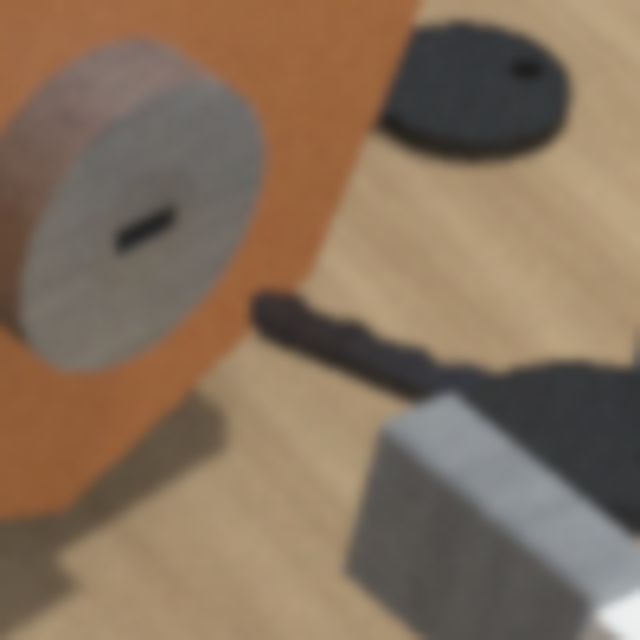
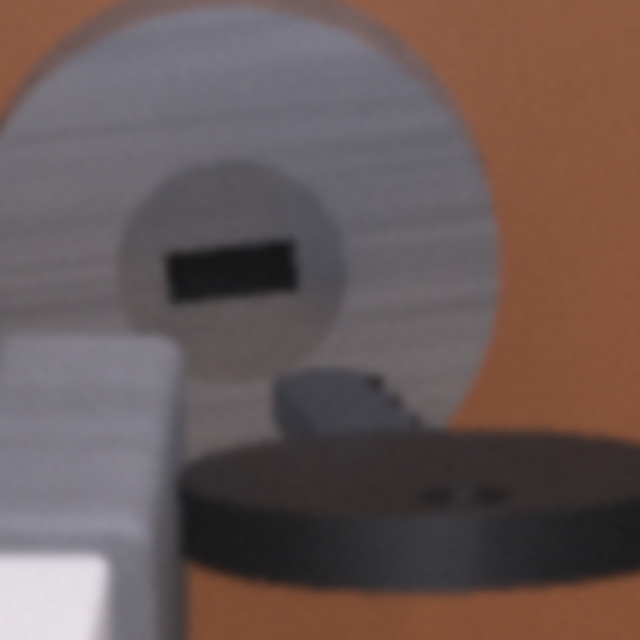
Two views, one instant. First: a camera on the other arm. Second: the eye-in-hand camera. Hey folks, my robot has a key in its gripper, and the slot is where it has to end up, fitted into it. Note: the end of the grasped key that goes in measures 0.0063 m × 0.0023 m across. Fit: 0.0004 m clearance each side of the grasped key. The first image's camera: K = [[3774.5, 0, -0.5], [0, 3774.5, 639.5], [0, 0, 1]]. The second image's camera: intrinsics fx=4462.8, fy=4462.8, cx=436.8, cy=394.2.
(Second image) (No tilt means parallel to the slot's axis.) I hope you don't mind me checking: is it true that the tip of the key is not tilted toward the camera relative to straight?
Yes
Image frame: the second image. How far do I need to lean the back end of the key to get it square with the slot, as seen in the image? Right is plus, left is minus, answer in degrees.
-7°
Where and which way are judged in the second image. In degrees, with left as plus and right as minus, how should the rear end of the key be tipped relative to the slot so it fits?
+7°
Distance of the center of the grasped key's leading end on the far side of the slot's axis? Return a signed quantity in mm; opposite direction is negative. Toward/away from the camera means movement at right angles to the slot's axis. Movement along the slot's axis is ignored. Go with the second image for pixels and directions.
4
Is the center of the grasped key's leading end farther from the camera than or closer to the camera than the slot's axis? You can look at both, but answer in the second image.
farther
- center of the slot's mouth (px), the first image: (145, 229)
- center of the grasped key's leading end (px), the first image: (255, 303)
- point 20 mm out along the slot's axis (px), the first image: (305, 344)
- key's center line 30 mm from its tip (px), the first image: (542, 426)
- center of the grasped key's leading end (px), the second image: (325, 389)
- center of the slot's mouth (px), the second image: (231, 272)
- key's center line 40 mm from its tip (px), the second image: (457, 527)
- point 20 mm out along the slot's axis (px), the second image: (228, 375)
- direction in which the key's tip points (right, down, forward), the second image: [-0.17, -0.15, 0.98]
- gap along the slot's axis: 10 mm
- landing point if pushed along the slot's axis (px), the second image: (322, 339)
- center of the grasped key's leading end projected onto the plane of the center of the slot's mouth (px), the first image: (179, 249)
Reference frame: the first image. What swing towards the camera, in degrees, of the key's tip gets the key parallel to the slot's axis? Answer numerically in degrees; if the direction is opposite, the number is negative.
-1
